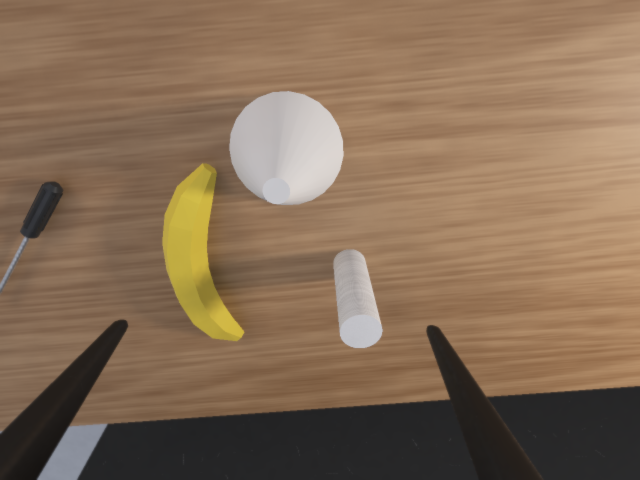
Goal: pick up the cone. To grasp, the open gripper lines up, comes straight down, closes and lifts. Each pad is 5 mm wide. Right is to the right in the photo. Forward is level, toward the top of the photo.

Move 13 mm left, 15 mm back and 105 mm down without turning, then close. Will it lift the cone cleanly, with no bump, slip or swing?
No
